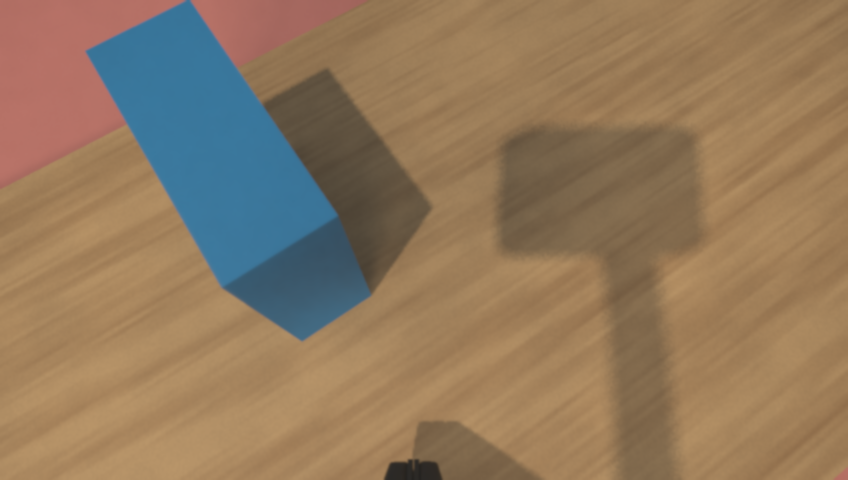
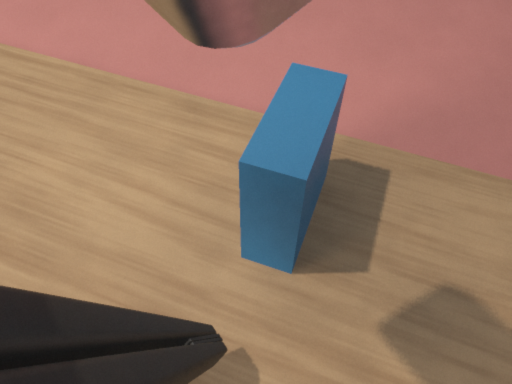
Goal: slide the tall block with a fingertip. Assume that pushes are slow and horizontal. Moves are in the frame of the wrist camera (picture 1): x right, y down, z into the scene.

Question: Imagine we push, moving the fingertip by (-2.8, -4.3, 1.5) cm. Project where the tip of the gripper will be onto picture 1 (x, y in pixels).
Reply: (311, 290)

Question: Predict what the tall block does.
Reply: It slides along with almost no turn.
